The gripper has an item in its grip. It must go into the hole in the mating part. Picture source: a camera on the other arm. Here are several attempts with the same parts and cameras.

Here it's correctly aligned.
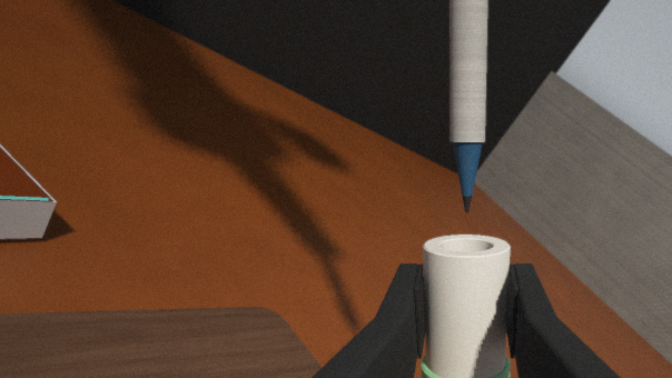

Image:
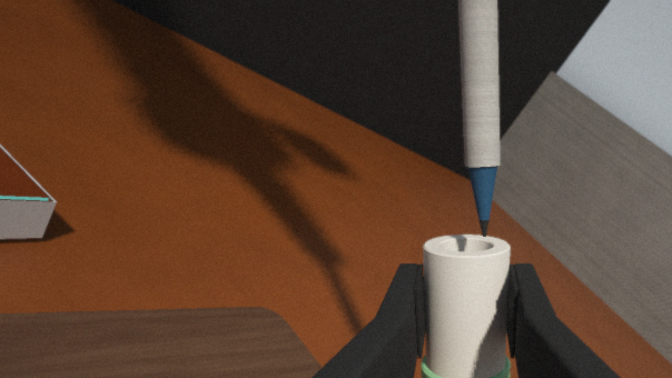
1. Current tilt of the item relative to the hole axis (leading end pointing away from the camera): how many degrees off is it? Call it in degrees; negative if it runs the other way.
-2

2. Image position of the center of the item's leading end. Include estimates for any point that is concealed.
x=484, y=236

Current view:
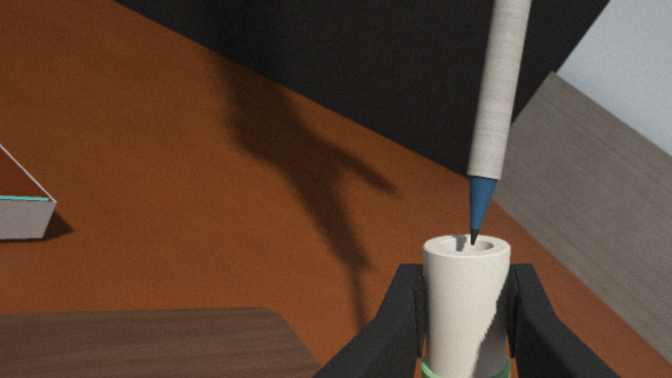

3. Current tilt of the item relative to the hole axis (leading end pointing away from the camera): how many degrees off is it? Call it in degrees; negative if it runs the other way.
-9

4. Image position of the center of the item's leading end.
x=472, y=245

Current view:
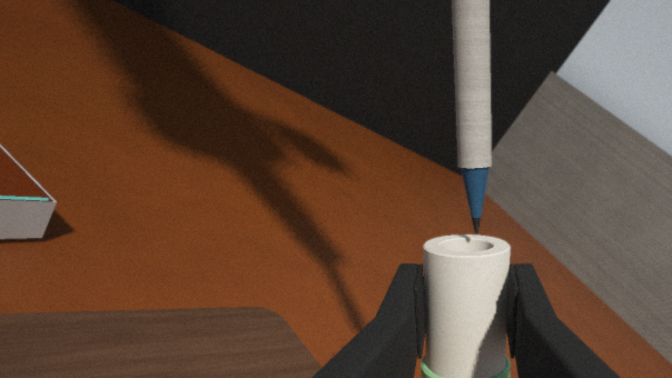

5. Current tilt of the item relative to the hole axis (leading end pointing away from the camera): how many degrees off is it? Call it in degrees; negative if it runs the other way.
1

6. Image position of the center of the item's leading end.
x=476, y=232

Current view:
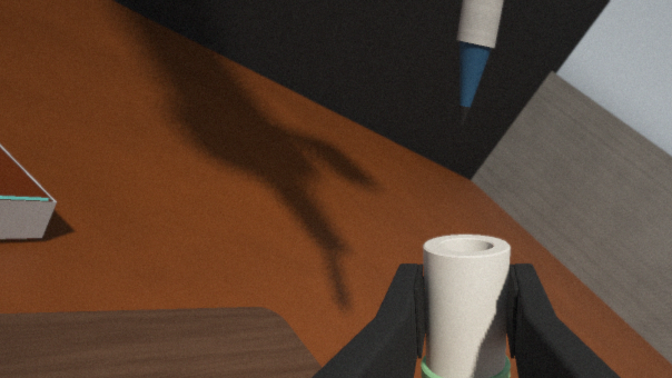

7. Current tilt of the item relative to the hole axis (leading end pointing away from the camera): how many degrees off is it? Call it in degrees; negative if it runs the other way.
7

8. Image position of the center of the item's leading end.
x=461, y=124

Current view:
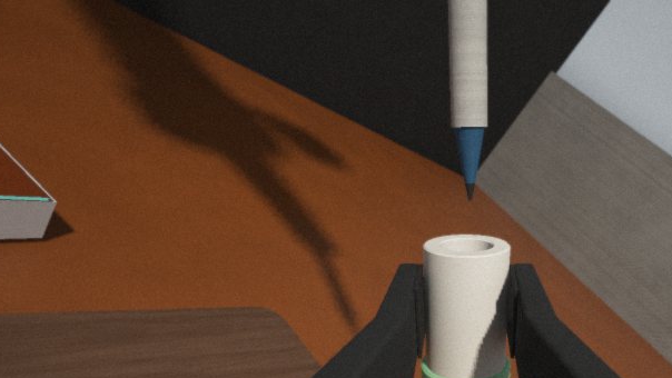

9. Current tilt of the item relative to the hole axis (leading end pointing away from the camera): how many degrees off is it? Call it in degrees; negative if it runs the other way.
-1

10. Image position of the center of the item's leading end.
x=470, y=200

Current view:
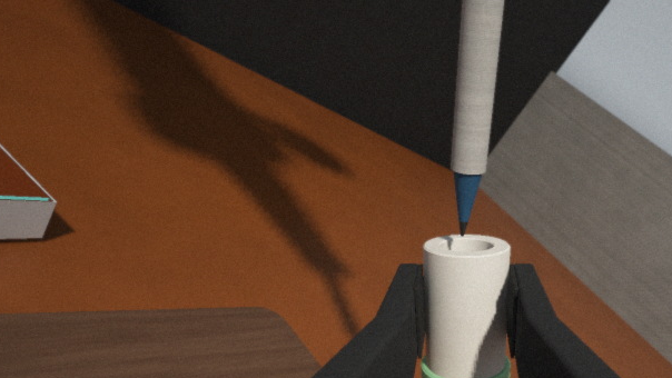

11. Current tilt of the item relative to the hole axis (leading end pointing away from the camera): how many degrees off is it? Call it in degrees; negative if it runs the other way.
10

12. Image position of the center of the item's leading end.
x=462, y=235

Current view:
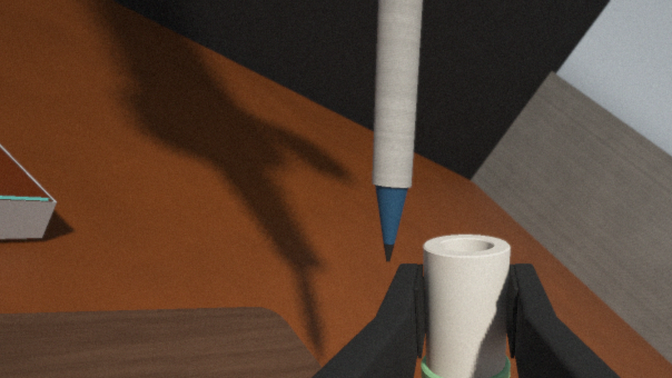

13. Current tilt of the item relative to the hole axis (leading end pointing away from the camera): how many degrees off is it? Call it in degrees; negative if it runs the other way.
-2

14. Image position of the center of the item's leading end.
x=388, y=261
